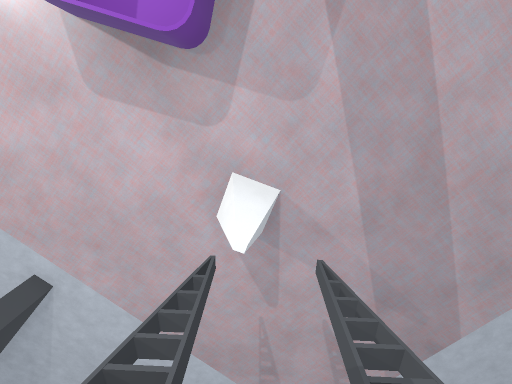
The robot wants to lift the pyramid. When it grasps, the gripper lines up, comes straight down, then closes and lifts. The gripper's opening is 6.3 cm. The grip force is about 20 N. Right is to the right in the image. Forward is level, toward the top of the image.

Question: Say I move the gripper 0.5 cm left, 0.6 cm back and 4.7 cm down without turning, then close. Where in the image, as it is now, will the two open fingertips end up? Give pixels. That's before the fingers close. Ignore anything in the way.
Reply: [221, 233] and [297, 236]

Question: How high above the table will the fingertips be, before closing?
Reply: 4.1 cm

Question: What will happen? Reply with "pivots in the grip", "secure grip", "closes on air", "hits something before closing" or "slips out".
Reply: secure grip
